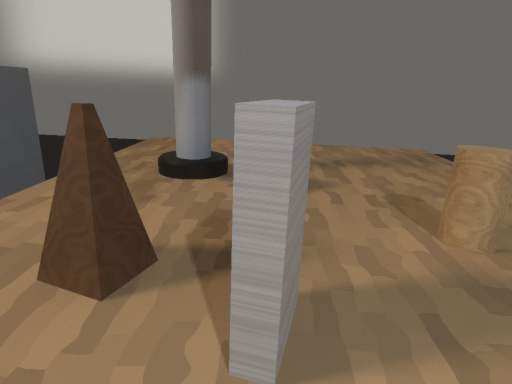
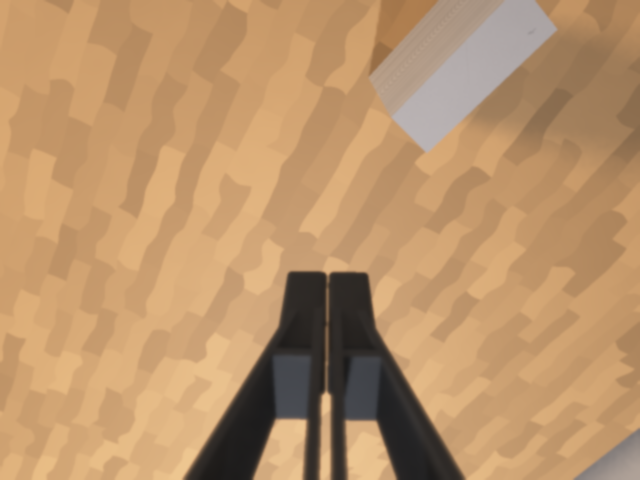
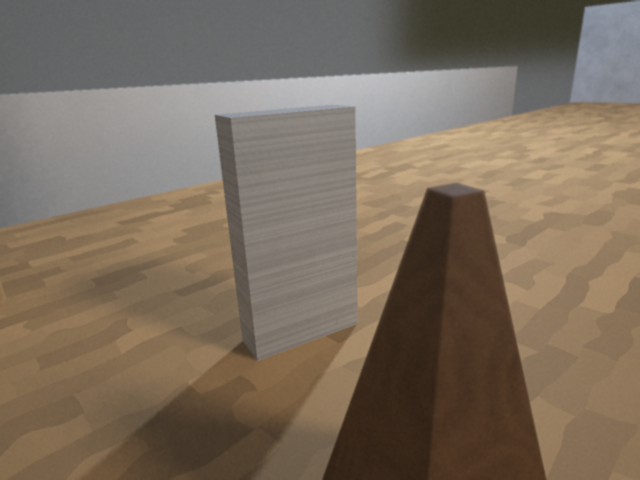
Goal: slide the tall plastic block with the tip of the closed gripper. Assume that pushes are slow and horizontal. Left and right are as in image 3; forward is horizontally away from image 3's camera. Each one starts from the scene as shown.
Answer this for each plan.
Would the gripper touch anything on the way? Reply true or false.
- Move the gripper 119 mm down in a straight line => false
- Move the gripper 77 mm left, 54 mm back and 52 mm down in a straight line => false
